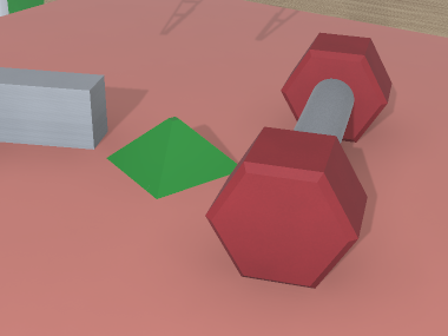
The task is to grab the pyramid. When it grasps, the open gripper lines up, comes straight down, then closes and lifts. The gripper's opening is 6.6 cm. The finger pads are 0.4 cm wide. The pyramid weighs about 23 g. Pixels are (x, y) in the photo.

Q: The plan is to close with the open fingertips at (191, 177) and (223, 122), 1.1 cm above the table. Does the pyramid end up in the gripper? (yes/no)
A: no
